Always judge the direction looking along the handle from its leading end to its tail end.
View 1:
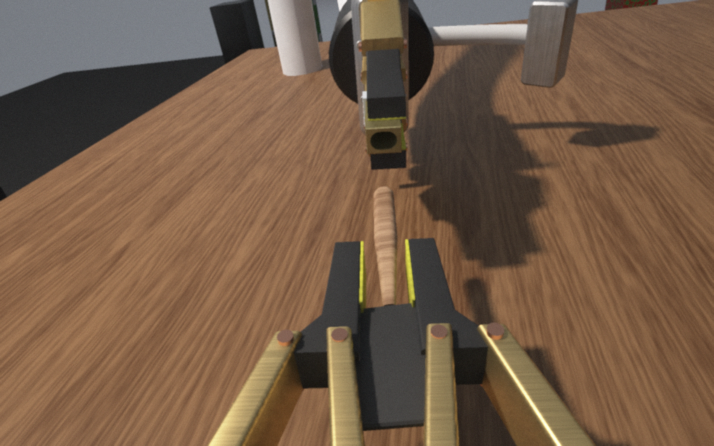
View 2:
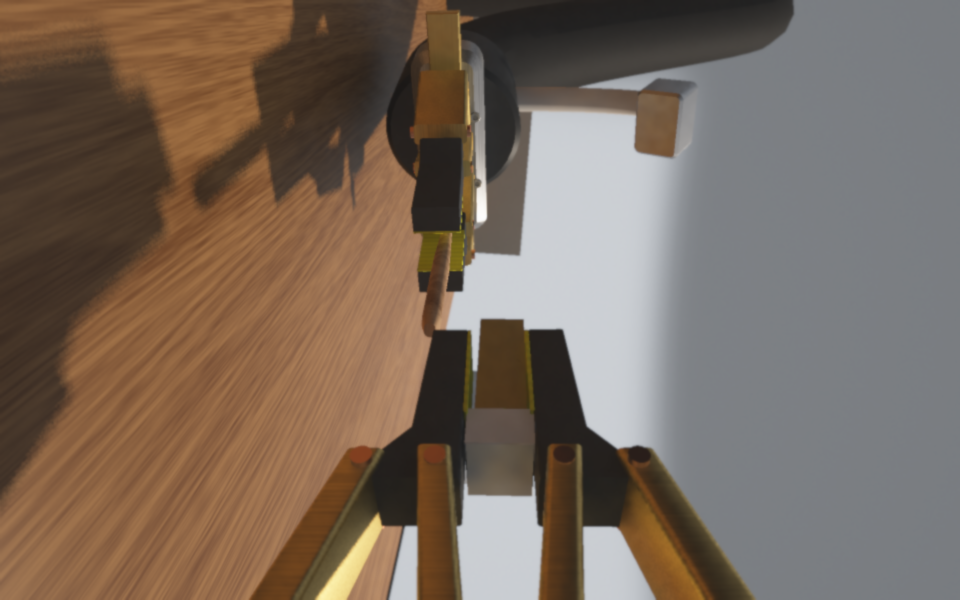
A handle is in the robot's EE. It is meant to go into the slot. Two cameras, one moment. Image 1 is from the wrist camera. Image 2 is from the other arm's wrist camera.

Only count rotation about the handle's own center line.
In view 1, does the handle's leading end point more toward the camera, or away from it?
Away
